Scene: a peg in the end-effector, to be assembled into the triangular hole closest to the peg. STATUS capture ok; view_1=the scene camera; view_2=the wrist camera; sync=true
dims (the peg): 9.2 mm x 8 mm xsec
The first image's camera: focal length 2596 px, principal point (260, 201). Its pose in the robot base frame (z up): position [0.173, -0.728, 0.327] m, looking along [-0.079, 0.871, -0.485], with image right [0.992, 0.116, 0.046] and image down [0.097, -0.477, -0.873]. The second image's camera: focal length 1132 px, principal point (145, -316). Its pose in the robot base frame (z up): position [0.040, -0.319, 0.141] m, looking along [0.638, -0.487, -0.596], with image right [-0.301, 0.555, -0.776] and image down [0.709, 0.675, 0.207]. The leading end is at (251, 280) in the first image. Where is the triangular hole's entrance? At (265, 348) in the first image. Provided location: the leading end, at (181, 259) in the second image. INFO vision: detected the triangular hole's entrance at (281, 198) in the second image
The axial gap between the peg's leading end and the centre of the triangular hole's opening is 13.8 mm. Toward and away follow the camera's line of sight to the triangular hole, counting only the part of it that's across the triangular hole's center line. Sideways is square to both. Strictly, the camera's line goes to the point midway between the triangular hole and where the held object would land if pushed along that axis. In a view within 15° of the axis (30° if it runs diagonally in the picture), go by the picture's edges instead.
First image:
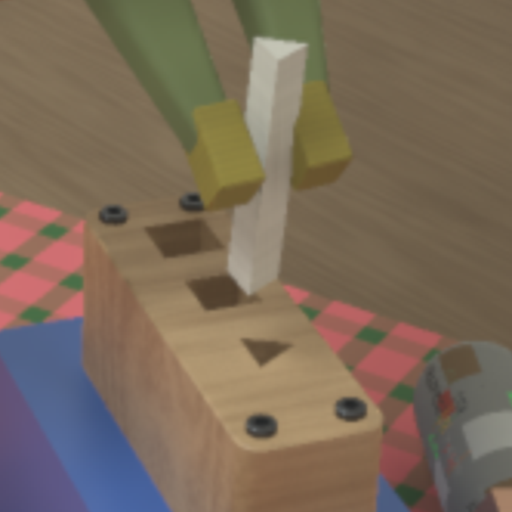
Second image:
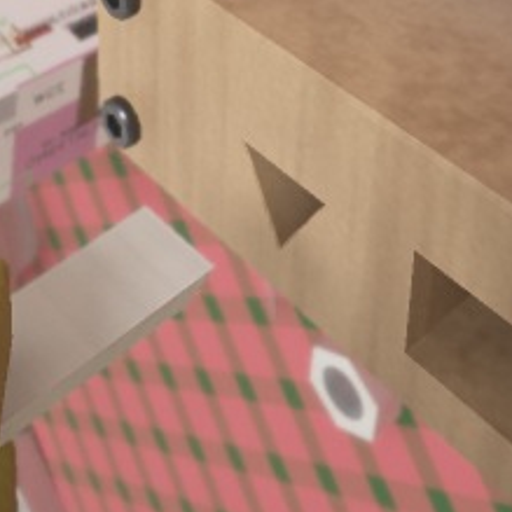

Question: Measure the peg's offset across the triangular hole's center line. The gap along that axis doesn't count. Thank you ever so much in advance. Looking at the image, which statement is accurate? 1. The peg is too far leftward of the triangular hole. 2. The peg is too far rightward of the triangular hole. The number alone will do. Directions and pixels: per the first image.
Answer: 1
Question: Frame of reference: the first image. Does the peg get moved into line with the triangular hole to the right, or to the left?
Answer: right
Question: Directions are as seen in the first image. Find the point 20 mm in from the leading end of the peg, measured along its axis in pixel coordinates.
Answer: (263, 181)
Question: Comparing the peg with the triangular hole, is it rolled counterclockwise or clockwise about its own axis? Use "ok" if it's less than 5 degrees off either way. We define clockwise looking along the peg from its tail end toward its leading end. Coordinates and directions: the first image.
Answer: ok
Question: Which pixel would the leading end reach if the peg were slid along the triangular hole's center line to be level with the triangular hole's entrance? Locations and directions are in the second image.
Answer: (293, 183)
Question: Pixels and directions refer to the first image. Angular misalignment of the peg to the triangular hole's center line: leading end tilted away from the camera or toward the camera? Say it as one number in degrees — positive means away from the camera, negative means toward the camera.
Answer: -1
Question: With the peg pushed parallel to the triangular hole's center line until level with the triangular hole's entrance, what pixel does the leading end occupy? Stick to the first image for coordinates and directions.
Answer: (247, 346)
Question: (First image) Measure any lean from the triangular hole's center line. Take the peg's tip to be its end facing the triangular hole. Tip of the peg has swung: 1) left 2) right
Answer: 1
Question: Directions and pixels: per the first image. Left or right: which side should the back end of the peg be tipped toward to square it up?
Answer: Left
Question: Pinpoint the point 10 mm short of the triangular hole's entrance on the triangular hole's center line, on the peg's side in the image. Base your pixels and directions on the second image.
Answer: (202, 251)
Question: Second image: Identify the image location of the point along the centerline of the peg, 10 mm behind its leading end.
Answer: (86, 327)
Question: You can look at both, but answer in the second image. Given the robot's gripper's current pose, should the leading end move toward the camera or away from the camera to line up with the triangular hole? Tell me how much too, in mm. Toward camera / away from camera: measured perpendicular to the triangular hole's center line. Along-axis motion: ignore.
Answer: 3.1 mm away
